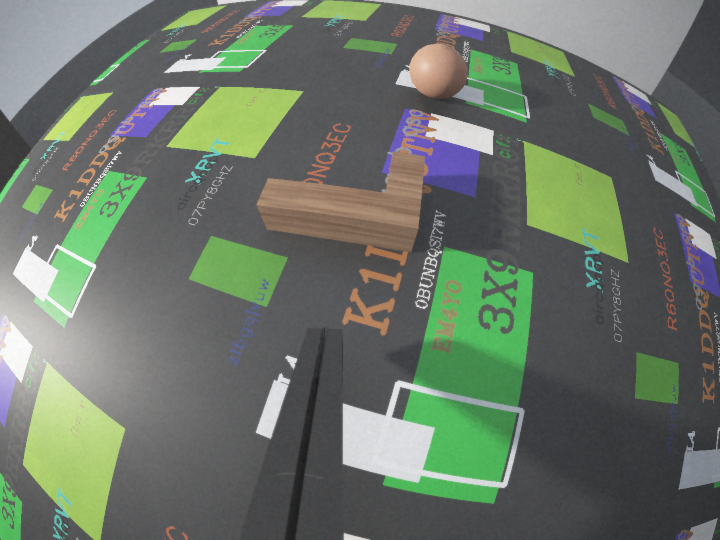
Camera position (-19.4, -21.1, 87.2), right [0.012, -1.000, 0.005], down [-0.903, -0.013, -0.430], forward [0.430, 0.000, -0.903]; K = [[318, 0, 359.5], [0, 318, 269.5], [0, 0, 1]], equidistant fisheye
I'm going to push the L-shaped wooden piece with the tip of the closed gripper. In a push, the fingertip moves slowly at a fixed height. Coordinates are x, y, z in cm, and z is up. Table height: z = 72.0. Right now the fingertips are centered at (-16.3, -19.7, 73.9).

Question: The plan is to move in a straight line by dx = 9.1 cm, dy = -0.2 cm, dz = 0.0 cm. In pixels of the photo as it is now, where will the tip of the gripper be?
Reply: (339, 175)

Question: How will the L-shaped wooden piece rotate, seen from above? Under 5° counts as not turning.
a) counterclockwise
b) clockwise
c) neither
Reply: b
